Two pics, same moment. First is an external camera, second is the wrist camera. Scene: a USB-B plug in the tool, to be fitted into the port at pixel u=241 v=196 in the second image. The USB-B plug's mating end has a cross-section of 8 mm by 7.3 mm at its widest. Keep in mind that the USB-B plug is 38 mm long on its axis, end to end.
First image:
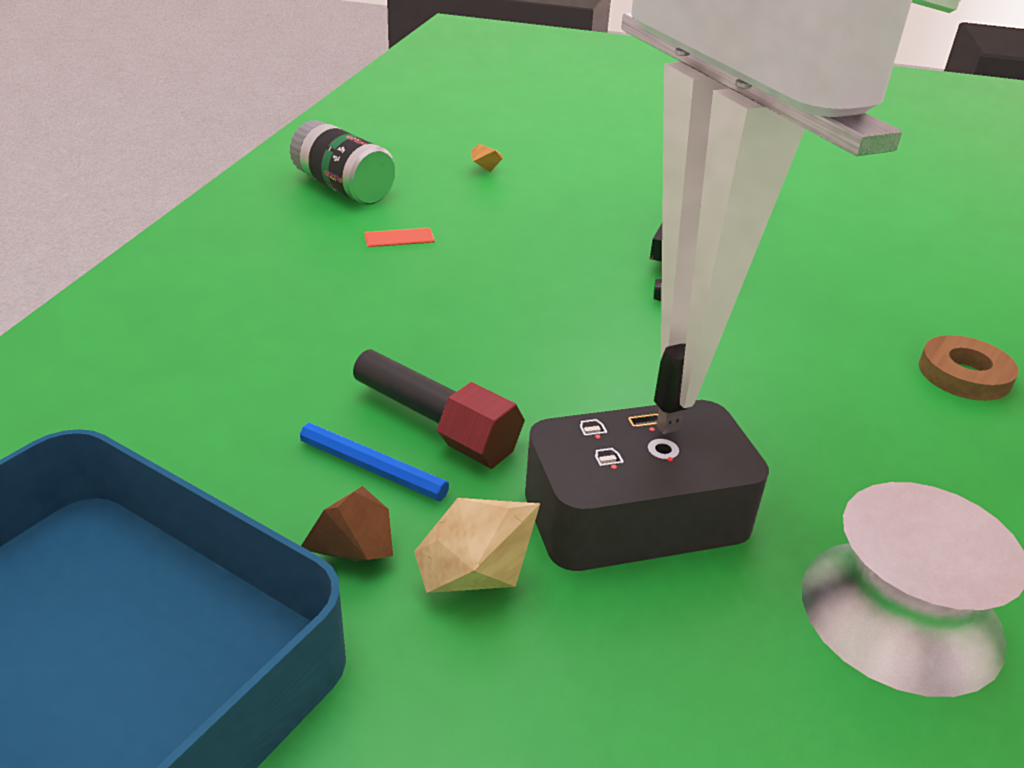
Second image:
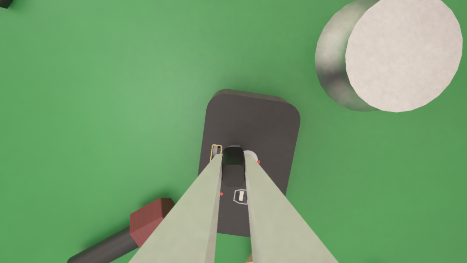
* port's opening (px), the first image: [607, 456]
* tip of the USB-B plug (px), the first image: [667, 427]
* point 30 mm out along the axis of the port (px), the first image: [616, 395]
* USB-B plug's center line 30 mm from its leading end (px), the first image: [678, 367]
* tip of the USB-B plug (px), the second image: [233, 151]
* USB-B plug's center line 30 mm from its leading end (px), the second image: [233, 170]
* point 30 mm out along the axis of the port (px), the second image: [242, 222]
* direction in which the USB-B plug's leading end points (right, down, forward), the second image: [-0.01, -0.23, 0.97]
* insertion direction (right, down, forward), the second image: [0.00, -0.22, 0.97]
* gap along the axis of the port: 2.9 mm
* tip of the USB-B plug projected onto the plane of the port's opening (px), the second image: [233, 149]
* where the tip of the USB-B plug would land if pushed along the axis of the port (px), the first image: [665, 432]
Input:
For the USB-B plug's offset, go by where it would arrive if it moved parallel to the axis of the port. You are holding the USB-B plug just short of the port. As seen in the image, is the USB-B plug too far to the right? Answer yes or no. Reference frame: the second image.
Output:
No
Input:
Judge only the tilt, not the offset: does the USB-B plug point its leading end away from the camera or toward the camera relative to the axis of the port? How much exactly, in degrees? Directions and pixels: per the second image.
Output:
toward, 1°
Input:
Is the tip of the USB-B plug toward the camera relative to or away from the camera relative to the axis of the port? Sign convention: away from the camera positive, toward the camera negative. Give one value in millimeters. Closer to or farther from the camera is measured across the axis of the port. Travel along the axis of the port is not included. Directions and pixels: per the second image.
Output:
-30.0
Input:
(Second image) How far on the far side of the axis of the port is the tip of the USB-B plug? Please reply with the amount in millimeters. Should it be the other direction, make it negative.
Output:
-30.0
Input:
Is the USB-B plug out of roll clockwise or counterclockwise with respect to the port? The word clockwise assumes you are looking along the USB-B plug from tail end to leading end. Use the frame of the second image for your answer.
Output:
counterclockwise
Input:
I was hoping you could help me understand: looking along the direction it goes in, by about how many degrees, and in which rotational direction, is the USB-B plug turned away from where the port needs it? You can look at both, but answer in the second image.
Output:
8° counterclockwise
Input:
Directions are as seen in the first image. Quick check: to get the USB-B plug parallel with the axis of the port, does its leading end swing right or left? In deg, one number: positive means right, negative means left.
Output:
0
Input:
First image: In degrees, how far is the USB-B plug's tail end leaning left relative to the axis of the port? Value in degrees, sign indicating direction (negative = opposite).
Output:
0
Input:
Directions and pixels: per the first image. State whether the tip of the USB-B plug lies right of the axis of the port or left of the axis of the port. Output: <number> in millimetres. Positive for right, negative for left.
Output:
+21.3
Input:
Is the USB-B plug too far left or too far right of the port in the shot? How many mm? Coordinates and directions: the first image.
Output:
Right, 21.3 mm
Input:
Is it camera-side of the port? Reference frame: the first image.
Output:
No.
